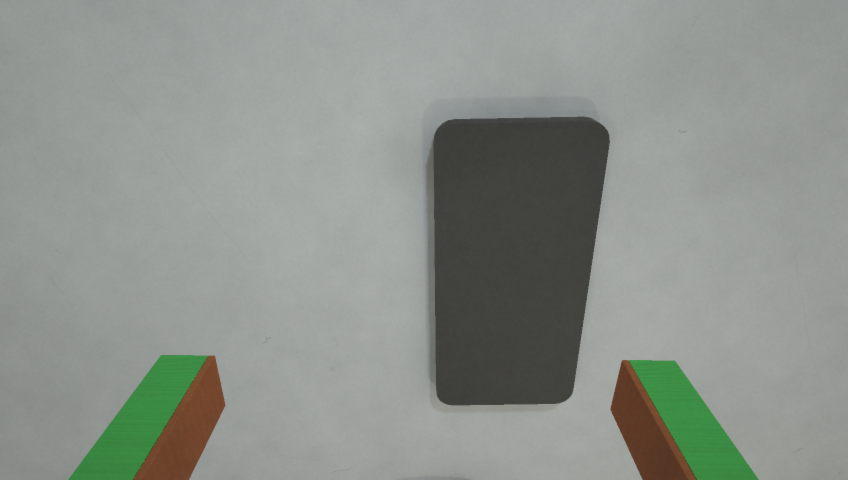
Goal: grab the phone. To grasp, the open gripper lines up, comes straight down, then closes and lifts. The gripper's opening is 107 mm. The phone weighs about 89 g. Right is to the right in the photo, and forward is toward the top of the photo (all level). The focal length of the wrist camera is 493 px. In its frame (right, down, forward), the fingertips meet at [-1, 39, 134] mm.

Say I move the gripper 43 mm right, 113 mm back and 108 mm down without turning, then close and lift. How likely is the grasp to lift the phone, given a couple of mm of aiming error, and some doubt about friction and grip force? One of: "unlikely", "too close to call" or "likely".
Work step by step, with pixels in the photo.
Open fingertips: [402, 404] and [590, 406]
Their height above the table: 6 mm
Way in: clear.
The fingers overlap it by 3 mm from their tips.
They meet a corner or a slope.
That's too steep for friction to hold.
Answer: unlikely

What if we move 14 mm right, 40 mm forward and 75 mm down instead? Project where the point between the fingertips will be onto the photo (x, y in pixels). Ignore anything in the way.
[457, 160]

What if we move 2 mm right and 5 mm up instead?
[426, 394]
